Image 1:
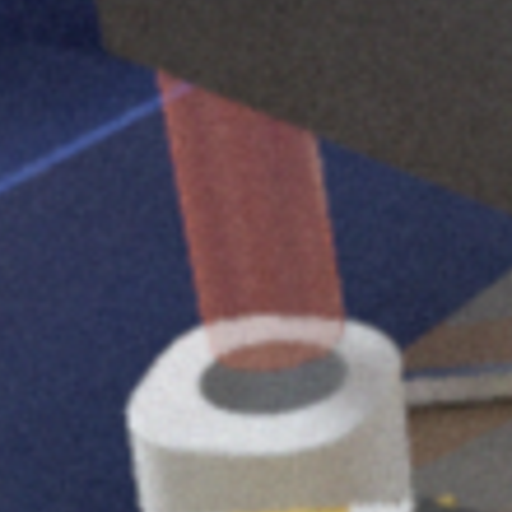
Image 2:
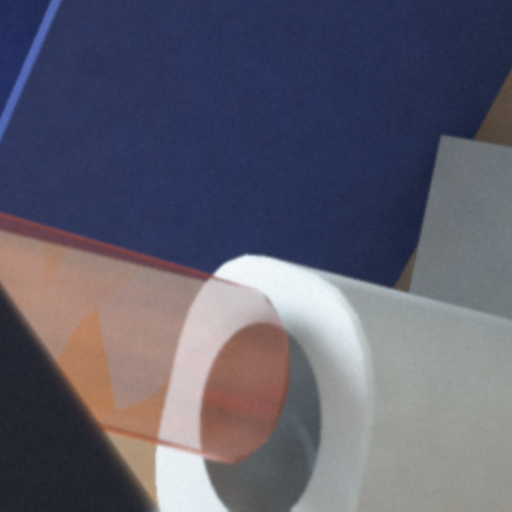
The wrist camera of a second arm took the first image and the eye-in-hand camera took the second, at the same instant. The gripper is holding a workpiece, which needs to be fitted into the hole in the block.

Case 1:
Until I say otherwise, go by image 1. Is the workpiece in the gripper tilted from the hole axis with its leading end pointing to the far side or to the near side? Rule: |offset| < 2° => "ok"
Near side
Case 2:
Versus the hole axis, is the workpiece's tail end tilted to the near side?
No
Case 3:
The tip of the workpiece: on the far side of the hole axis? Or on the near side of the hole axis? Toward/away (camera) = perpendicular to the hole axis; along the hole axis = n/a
Far side
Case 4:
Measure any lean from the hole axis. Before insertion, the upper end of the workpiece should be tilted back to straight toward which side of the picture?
Right
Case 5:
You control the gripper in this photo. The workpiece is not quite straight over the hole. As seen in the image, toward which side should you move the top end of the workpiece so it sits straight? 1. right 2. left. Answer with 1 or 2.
1
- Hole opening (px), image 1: (272, 377)
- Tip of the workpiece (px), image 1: (277, 344)
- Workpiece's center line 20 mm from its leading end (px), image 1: (254, 207)
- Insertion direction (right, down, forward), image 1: [0.05, 0.89, 0.44]
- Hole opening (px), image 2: (256, 420)
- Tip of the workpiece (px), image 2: (242, 374)
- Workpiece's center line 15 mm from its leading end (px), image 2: (115, 339)
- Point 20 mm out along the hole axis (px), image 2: (90, 383)
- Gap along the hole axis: 2.6 mm
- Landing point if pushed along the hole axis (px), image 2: (263, 379)
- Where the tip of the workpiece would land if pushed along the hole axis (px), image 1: (279, 361)
